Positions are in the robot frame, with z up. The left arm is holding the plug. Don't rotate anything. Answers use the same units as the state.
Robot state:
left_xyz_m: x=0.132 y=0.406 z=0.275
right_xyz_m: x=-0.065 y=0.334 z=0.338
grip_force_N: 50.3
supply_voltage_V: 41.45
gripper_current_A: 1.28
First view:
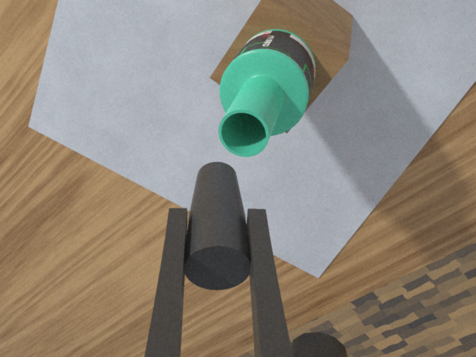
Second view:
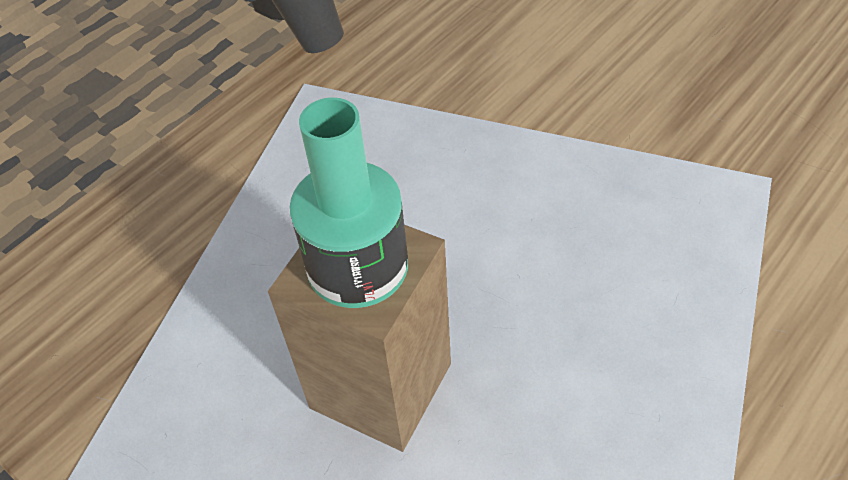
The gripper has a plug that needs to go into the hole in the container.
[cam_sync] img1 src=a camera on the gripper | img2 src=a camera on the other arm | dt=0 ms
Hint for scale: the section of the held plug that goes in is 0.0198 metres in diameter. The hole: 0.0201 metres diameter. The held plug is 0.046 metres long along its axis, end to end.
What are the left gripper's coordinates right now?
x=0.132 y=0.406 z=0.275
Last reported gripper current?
1.28 A
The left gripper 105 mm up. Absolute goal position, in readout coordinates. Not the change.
x=0.132 y=0.406 z=0.380
